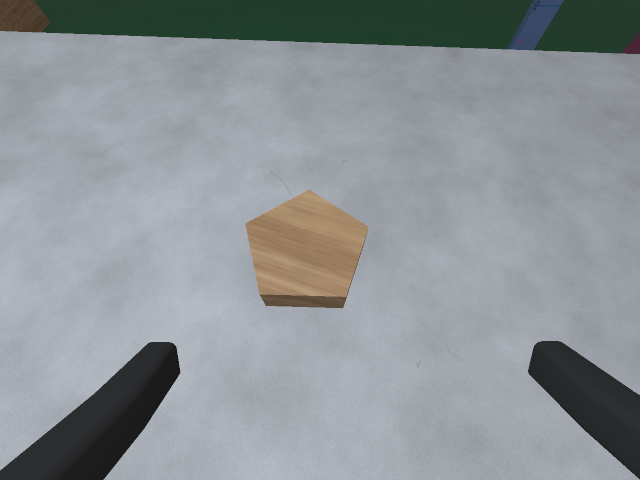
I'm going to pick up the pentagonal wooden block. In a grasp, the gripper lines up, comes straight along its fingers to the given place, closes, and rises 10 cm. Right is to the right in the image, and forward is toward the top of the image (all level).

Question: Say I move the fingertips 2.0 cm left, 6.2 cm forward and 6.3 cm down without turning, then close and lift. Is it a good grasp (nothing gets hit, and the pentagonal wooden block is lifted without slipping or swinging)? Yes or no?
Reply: No

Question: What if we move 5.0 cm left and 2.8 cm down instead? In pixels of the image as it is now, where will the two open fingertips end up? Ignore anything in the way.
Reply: (70, 369) and (341, 368)

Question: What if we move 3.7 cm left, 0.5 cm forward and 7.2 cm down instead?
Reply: (165, 367) and (360, 367)

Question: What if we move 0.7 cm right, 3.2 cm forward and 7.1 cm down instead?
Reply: (260, 312) and (439, 312)

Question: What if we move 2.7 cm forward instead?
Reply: (198, 267) and (501, 267)

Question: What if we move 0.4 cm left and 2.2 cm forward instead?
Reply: (181, 284) and (492, 283)

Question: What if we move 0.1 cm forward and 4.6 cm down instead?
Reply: (226, 371) and (459, 370)

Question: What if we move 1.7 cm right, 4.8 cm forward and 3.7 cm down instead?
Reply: (272, 258) and (480, 258)
